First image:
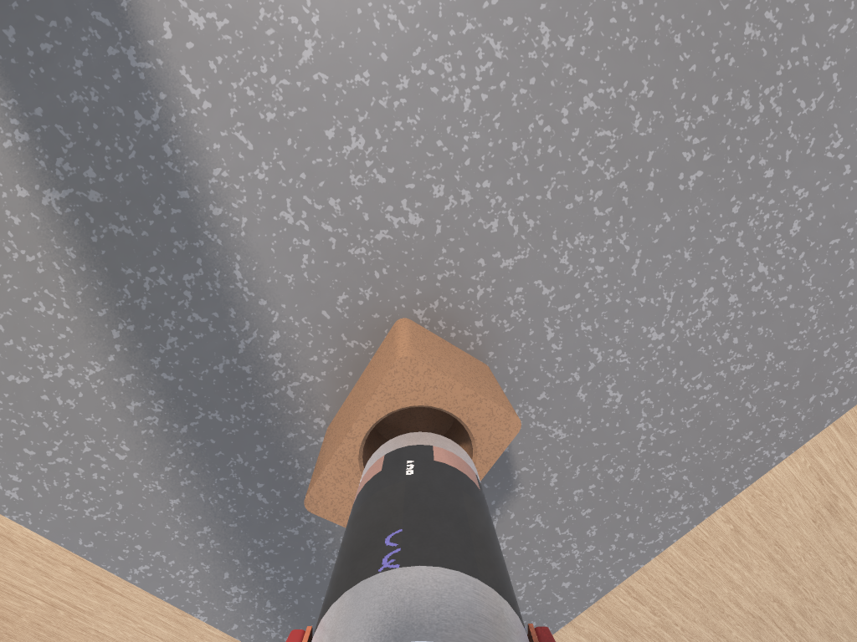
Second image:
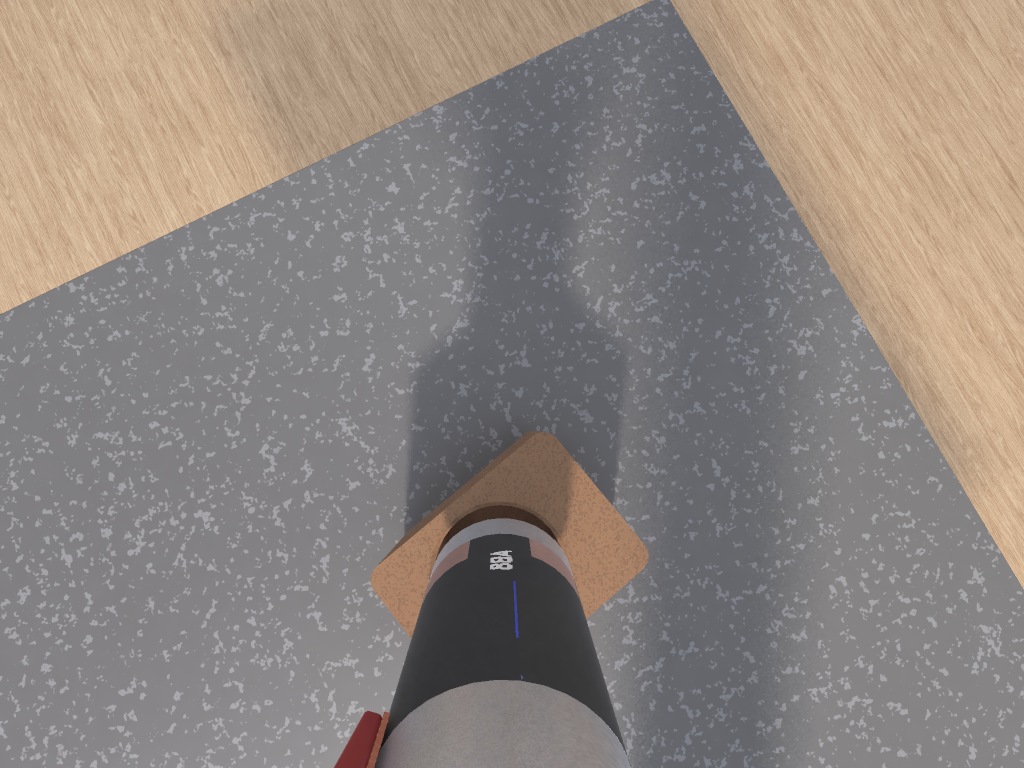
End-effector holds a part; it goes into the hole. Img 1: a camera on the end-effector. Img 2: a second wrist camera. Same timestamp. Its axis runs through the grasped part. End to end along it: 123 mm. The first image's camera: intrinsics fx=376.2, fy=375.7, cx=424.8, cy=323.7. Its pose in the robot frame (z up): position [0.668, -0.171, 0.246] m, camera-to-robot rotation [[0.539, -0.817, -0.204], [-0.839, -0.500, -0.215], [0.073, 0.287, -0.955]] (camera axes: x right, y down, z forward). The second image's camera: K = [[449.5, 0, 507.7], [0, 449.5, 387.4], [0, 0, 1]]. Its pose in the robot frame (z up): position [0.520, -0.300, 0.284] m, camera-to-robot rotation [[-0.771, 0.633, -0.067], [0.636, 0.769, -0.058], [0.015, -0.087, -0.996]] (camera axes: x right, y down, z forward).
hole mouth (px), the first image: (418,458)
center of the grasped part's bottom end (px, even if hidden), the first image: (420,487)
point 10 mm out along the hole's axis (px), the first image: (419,470)
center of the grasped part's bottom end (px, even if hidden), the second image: (501,584)
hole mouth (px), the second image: (500,573)
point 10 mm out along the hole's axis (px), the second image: (500,580)
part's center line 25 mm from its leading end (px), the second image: (501,621)
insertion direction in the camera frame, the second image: [-0.01, 0.09, 1.00]
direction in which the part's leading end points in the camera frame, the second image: [-0.01, -0.11, 0.99]
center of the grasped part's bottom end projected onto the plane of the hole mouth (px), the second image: (501,569)
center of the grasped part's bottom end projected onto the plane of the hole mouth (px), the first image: (418,461)
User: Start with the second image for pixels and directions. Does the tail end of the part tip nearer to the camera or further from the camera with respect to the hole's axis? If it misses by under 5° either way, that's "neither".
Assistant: further
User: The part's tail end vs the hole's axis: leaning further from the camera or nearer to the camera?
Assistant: further
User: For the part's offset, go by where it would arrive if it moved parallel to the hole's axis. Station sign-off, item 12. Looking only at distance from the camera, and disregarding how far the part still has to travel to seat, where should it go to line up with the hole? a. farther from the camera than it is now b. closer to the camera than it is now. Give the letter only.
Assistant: a
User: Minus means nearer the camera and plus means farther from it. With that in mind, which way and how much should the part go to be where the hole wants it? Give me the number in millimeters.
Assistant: +2 mm
